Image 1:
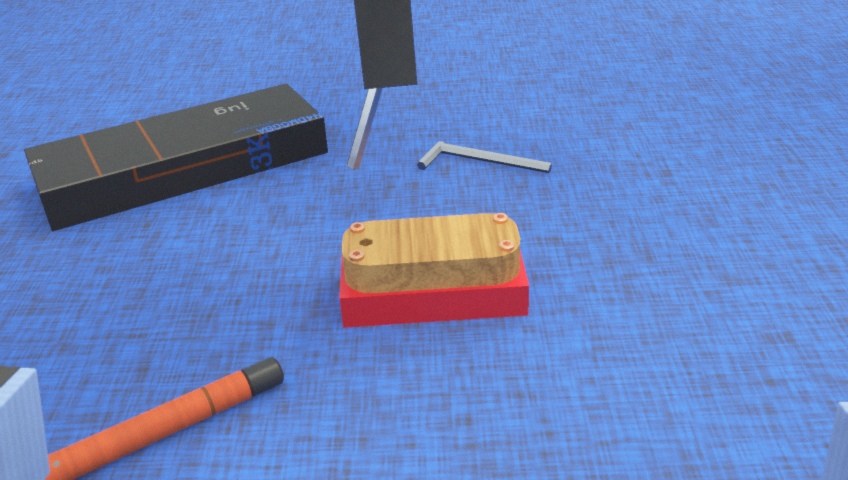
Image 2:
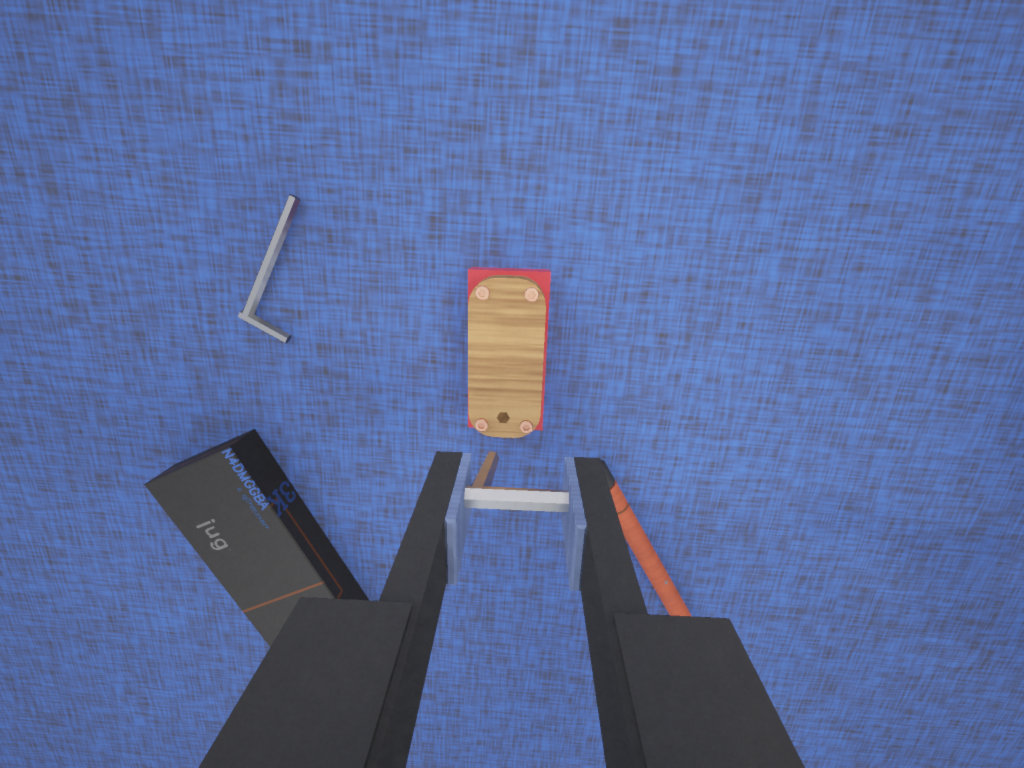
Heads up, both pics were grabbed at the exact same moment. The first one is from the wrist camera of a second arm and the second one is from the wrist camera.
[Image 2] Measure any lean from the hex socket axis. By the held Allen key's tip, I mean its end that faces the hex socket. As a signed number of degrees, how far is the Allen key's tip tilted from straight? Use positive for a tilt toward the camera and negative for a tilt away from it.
-19°
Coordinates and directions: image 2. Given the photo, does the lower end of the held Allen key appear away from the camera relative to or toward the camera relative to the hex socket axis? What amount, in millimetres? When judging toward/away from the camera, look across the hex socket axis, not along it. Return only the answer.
away, 2.2 mm
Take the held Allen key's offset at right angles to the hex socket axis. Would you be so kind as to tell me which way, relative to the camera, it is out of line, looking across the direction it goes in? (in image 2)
Away from the camera
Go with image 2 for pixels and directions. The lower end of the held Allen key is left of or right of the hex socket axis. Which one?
left
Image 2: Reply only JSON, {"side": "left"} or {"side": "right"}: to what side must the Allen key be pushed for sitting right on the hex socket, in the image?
{"side": "right"}
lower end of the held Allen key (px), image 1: (352, 166)
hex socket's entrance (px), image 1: (365, 242)
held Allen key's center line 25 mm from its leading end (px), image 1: (371, 102)
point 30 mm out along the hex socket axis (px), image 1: (358, 169)
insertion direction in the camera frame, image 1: [0.05, 0.83, 0.55]
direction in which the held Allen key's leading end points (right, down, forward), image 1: [-0.28, 0.80, 0.52]
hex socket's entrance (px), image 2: (503, 417)
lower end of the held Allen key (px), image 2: (492, 457)
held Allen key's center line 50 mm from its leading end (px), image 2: (479, 490)
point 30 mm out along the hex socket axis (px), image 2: (498, 452)
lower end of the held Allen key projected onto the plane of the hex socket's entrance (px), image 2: (498, 422)
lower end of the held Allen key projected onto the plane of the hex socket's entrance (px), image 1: (360, 239)
